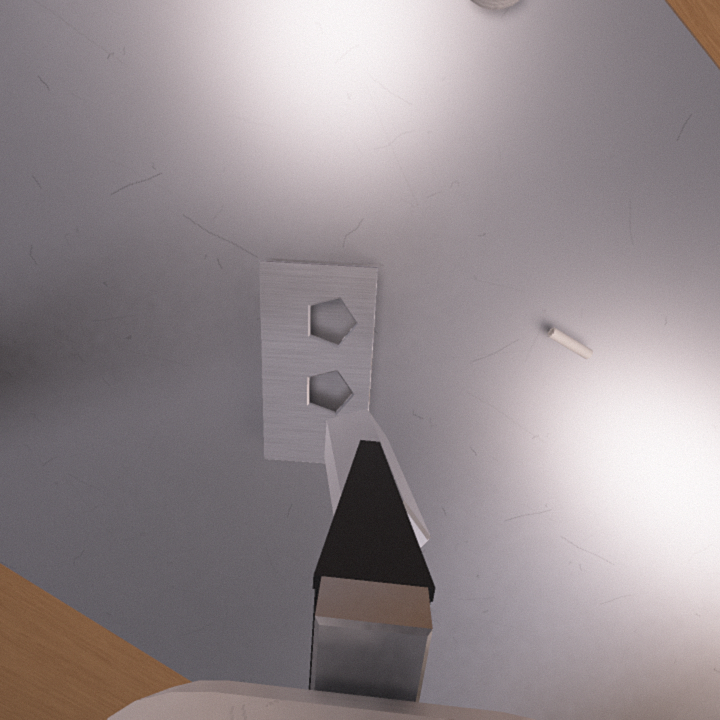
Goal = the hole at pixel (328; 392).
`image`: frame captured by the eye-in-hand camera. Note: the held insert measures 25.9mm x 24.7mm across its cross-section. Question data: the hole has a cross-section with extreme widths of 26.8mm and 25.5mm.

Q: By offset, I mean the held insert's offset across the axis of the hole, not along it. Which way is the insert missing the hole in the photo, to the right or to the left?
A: It's missing it to the right.
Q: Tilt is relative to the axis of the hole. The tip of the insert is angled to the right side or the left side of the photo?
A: It is angled to the left side.
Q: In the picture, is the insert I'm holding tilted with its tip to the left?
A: Yes
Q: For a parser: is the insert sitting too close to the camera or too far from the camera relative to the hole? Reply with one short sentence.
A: It is too close to the camera.
